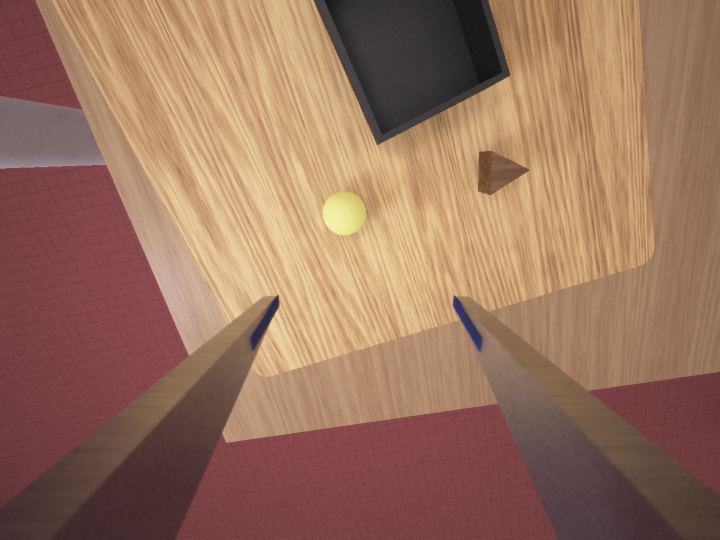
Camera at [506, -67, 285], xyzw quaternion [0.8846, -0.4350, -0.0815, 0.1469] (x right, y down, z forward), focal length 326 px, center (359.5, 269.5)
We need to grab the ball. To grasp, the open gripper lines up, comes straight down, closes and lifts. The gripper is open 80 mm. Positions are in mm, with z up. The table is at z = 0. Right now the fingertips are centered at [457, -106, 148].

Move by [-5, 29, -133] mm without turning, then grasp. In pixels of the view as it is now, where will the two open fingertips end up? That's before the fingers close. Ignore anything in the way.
[286, 218] and [382, 217]

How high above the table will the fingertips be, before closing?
15 mm

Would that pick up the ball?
Yes

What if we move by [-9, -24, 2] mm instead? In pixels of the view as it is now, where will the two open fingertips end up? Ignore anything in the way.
[311, 343] and [478, 344]

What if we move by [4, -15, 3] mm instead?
[308, 314] and [483, 315]

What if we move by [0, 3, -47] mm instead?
[295, 265] and [429, 264]

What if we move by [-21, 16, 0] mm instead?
[225, 313] and [396, 313]

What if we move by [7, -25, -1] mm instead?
[331, 318] and [500, 319]

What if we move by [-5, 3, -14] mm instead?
[276, 293] and [435, 293]

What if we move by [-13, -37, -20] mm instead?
[333, 339] and [478, 340]

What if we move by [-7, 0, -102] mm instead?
[307, 251] and [412, 251]
